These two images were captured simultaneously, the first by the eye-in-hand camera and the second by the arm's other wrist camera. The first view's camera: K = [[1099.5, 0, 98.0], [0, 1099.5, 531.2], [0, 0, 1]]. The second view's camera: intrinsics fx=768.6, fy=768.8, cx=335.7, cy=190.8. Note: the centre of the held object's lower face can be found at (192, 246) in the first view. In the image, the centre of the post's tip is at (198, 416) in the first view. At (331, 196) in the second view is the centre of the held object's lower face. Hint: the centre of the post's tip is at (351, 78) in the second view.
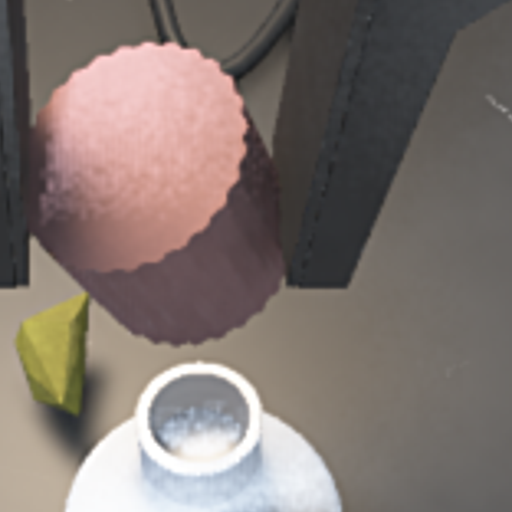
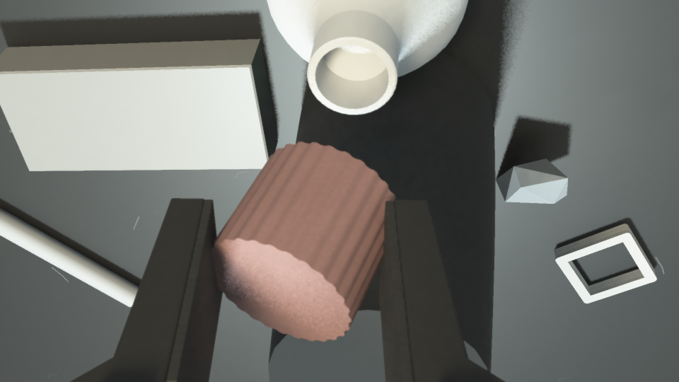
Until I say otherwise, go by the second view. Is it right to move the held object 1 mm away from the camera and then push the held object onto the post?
No. Swing the held object's rear end 16.5° right and 11.7° toward the camera, pivoting on its leading end. Then make that move, and guide it straight on.
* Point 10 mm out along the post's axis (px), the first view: (197, 384)
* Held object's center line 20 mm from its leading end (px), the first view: (134, 166)
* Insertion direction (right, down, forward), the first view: [0.10, 0.38, 0.92]
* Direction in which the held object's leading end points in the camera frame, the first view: [0.39, 0.20, 0.90]
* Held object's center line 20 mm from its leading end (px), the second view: (282, 282)
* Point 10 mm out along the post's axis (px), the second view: (347, 103)
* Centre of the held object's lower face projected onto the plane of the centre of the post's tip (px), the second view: (351, 73)
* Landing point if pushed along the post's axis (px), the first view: (197, 410)
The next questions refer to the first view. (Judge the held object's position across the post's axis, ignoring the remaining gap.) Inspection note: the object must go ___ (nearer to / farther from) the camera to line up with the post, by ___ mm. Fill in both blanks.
Nearer to, 1 mm
